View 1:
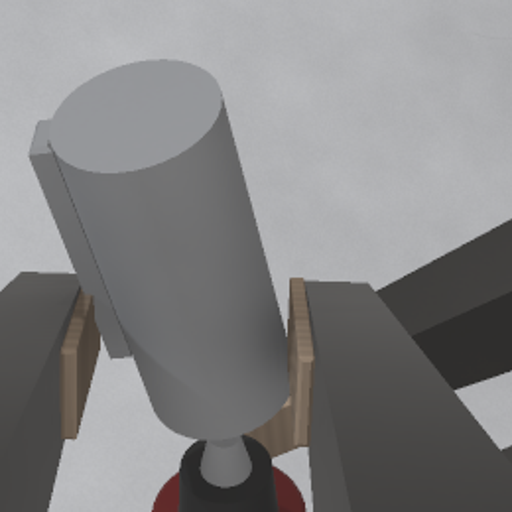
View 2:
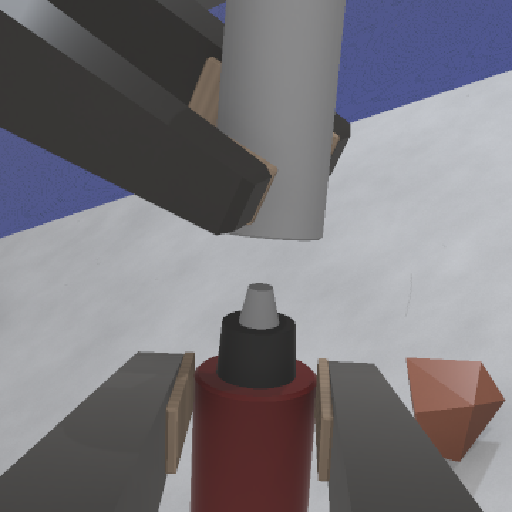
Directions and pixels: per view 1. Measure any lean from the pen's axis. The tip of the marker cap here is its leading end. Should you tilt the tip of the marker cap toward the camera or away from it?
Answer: toward
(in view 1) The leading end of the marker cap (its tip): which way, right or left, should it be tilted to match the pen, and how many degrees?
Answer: Left, 10.1°
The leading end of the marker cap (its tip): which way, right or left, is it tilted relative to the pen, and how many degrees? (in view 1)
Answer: Right, 10.1°
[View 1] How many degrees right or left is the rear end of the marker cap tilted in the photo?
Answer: 10.1° left.
